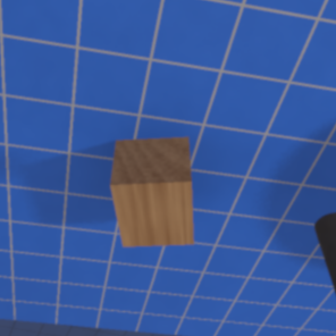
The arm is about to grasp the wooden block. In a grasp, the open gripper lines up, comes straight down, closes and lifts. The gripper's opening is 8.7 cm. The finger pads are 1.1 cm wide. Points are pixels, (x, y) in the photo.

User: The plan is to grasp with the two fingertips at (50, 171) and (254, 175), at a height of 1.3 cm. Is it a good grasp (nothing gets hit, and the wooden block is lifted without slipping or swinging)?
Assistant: Yes
